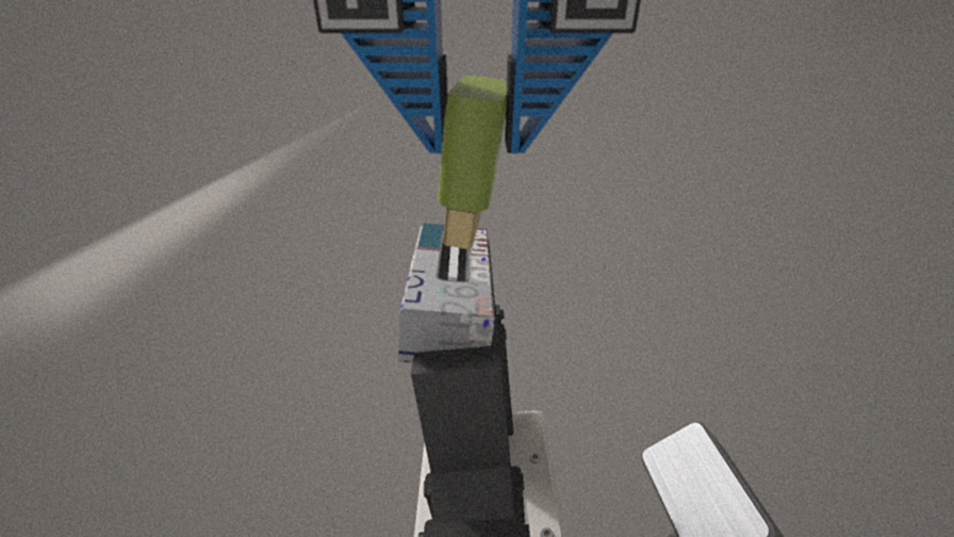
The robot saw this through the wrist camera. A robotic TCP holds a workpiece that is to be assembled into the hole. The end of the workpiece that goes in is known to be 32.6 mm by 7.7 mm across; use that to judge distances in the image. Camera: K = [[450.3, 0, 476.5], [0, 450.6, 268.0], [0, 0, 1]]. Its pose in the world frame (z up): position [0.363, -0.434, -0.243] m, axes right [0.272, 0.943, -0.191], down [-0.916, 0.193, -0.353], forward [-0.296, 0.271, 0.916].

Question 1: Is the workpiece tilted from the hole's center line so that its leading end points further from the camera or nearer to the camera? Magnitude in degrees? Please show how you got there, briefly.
If it were straight, the workpiece would be seen about 68° from end-on
It's seen about 65° from end-on
Its tail end leans 68 - 65 = 3° nearer to the camera, so its leading end points further from the camera
Answer: Further, 3°
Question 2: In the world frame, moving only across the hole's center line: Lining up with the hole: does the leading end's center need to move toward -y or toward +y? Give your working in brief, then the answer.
Move to the right ≈ -2.2 mm, along [0.17, 0.97, -0.18]
Move further from the camera ≈ 5.5 mm, along [0.17, 0.15, 0.97]
y: -2.2 × 0.97 + 5.5 × 0.15 = -1.3 mm
Answer: -y
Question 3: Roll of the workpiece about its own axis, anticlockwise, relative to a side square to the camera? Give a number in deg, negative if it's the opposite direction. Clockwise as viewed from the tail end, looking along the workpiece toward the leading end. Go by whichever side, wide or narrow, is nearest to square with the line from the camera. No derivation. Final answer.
-4
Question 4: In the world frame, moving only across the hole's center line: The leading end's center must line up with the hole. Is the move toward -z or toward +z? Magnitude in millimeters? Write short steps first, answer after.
Move to the right ≈ -2.2 mm, along [0.17, 0.97, -0.18]
Move further from the camera ≈ 5.5 mm, along [0.17, 0.15, 0.97]
z: -2.2 × -0.18 + 5.5 × 0.97 = 5.7 mm
Answer: +z, 5.7 mm
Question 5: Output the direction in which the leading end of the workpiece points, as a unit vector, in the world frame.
[-0.96, 0.18, 0.19]
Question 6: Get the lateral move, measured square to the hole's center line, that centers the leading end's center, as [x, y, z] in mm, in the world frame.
[0.6, -1.3, 5.7]
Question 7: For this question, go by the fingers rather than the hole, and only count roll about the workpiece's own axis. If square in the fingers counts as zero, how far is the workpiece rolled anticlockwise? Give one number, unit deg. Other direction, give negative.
-6
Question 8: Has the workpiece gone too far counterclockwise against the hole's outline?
No
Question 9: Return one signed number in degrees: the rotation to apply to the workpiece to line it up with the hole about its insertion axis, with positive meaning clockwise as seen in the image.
-7
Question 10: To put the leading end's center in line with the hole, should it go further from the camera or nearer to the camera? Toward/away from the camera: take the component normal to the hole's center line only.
Further
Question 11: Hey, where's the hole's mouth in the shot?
(454, 253)
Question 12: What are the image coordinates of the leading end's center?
(465, 221)
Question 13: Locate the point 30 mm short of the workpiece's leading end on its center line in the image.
(478, 110)
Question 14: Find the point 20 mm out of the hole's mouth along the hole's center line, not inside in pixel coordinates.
(460, 191)
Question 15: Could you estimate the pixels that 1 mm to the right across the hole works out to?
3.3
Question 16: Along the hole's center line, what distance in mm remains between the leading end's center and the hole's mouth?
13.3 mm
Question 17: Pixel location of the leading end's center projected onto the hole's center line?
(458, 213)
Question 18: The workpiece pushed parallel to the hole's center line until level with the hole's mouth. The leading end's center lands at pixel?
(460, 262)
